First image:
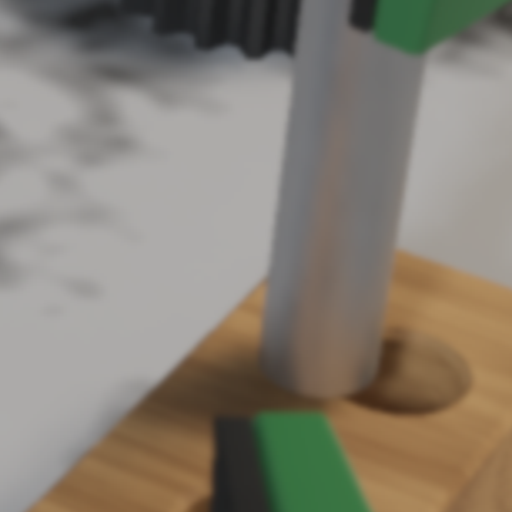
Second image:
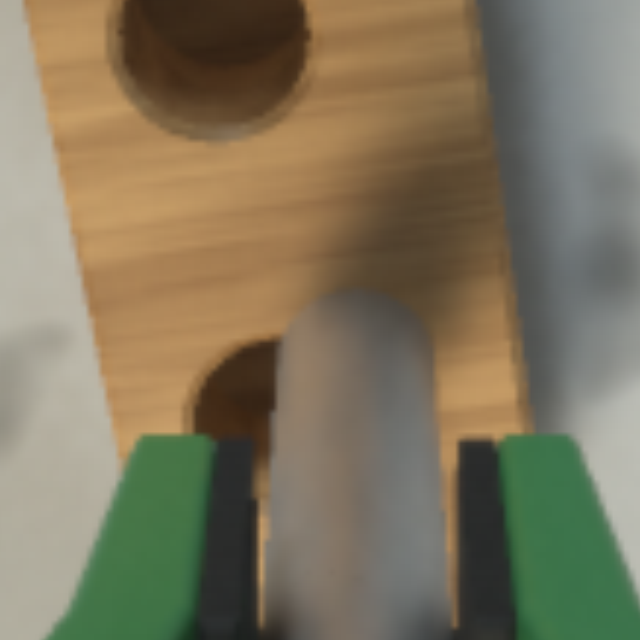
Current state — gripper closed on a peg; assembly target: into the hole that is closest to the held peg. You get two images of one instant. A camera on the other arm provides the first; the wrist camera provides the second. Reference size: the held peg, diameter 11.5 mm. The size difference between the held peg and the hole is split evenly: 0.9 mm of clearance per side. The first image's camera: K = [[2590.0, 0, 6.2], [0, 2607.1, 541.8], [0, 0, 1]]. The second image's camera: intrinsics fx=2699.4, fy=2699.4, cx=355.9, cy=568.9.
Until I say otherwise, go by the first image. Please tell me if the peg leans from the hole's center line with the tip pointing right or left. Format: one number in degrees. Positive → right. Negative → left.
0.0
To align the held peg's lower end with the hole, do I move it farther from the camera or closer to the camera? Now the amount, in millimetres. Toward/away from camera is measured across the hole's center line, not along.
Farther, 2.2 mm
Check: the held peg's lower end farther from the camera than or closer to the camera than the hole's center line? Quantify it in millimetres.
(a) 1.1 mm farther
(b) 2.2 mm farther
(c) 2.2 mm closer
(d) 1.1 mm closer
c
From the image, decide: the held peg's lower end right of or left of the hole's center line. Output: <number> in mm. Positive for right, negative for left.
-7.5
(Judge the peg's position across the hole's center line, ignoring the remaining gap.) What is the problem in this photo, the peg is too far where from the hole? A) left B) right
A
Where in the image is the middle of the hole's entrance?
[394, 370]
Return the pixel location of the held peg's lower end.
[316, 362]
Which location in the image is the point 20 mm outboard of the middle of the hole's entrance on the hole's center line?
[424, 190]
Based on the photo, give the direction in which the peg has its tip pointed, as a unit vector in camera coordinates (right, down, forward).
[-0.04, 0.78, 0.62]
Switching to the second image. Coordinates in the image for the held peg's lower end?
[356, 362]
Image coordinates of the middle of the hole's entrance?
[282, 426]
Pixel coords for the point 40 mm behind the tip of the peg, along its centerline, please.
[356, 616]
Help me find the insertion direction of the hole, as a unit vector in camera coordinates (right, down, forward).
[0.00, -0.45, 0.89]
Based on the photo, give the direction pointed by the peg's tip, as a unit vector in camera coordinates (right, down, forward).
[0.00, -0.45, 0.89]
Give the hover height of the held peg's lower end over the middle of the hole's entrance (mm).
1.1 mm
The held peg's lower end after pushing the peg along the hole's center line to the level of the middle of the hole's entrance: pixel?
[356, 356]
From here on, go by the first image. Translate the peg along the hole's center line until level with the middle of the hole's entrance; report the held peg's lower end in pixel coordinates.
[315, 371]
